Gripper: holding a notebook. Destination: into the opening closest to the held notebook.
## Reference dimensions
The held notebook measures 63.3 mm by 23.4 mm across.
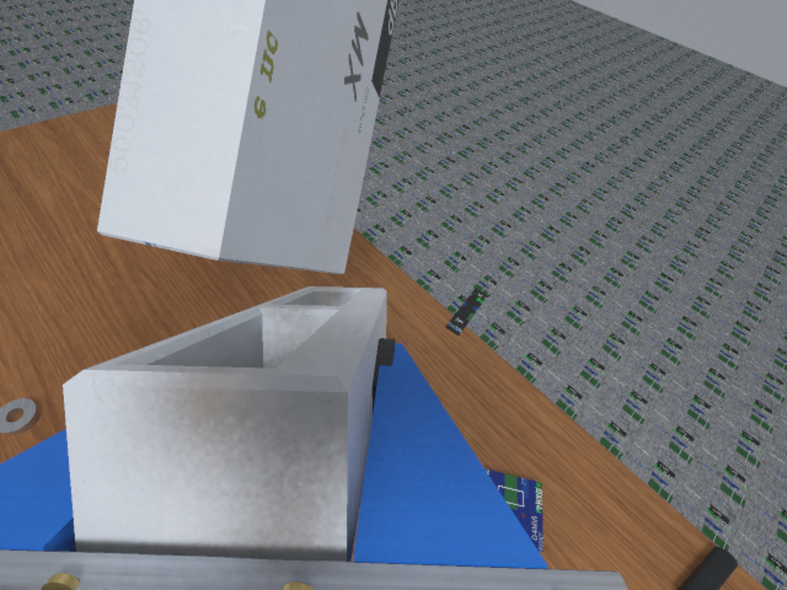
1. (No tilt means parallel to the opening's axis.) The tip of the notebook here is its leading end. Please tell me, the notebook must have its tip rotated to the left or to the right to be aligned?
To the right.

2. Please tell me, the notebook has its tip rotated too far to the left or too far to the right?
Too far to the left.

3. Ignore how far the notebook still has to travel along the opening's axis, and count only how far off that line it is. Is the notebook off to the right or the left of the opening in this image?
The left

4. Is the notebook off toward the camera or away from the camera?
toward the camera
